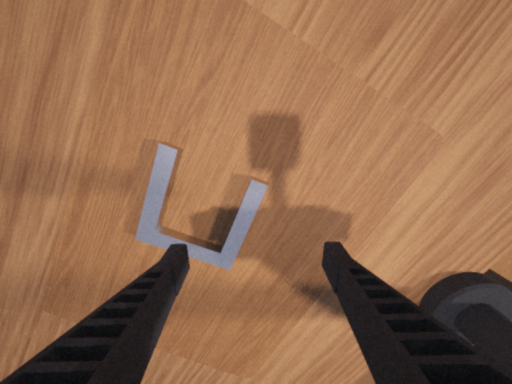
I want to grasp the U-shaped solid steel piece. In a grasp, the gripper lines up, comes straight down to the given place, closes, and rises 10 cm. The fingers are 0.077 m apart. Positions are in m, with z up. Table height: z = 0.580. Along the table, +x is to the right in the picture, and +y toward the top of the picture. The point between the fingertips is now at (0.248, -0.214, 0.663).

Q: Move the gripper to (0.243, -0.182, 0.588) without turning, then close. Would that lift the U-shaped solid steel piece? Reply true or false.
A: false

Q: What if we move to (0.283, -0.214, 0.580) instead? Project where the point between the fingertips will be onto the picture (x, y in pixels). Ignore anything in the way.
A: (291, 202)

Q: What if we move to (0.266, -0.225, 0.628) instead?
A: (279, 239)

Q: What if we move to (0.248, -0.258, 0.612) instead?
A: (255, 261)

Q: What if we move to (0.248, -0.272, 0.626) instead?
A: (255, 286)
